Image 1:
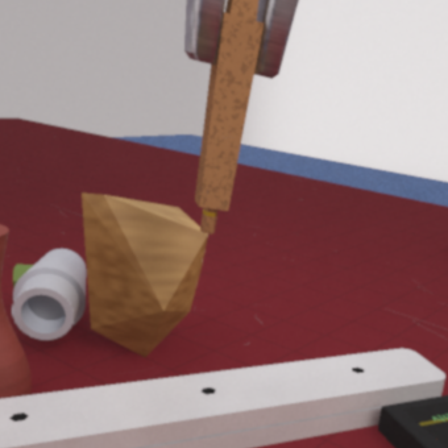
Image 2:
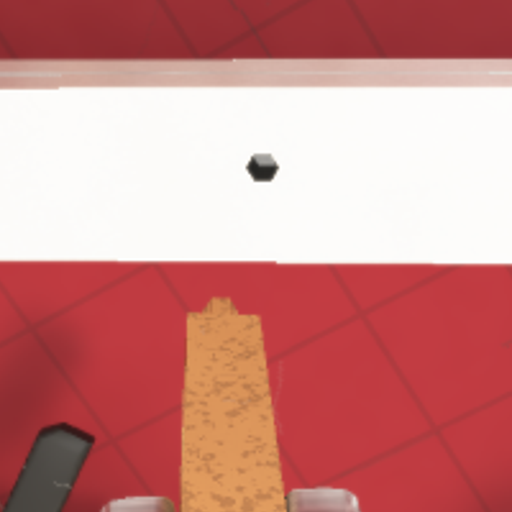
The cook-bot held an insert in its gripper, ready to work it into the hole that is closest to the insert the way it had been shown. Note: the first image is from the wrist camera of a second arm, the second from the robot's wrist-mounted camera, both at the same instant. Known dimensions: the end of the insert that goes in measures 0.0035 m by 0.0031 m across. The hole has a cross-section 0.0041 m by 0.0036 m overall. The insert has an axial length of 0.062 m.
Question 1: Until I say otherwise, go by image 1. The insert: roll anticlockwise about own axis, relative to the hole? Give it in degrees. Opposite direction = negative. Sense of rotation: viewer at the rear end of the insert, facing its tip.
-6
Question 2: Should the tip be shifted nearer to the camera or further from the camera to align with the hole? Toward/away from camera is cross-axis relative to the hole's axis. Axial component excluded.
Nearer
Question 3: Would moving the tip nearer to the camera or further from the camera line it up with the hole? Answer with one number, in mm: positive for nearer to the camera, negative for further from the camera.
+0.9
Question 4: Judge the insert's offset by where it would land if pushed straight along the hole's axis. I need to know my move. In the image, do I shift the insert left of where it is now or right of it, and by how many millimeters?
Right of it, 0.9 mm
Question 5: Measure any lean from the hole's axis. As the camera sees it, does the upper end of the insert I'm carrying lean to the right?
Yes
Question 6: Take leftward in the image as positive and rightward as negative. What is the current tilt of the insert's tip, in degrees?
8°
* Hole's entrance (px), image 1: (208, 390)
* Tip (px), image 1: (207, 231)
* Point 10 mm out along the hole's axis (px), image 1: (209, 358)
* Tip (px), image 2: (220, 310)
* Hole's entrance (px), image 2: (262, 167)
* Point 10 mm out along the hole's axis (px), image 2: (255, 197)
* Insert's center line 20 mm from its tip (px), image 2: (225, 416)
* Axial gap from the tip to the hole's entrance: 43.9 mm
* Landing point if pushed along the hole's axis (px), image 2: (257, 159)
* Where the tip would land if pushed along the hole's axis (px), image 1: (205, 389)
